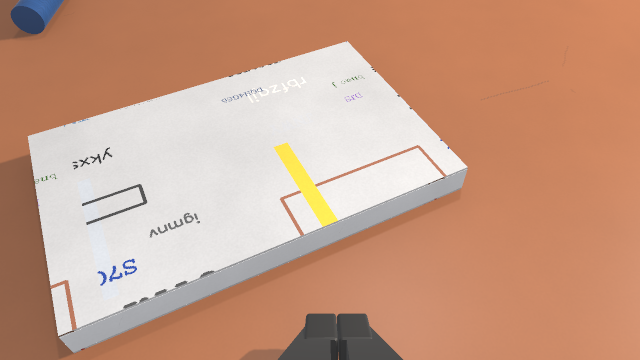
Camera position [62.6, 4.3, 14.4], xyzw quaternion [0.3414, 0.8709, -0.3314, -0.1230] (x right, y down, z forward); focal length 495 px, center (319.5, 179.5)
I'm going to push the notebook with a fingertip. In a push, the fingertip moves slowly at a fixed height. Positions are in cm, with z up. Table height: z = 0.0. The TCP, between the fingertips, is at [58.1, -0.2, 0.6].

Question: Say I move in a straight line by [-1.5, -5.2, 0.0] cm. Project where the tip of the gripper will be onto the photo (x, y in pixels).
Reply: [265, 199]

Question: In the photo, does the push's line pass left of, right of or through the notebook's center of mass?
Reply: Through it

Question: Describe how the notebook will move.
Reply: It slides along with almost no turn.

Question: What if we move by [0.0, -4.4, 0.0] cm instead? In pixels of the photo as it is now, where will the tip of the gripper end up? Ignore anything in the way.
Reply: [245, 234]
